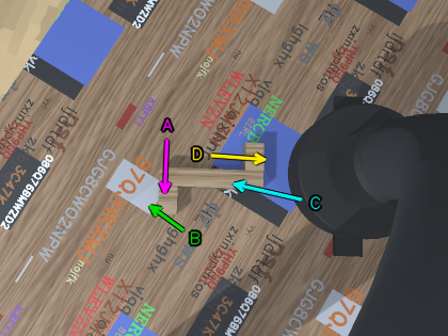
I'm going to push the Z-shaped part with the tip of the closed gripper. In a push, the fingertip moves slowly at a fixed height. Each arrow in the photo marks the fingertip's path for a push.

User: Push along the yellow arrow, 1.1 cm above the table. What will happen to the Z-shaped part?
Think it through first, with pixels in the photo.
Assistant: The push goes from (212, 155) to (264, 159).
In the photo, it goes mostly right.
The center of mass is at (210, 179).
The push's line passes above the center of mass.
Pushing right, above the center of mass, turns it clockwise.
Answer: It slides, and turns clockwise by about 5° (seen from above).
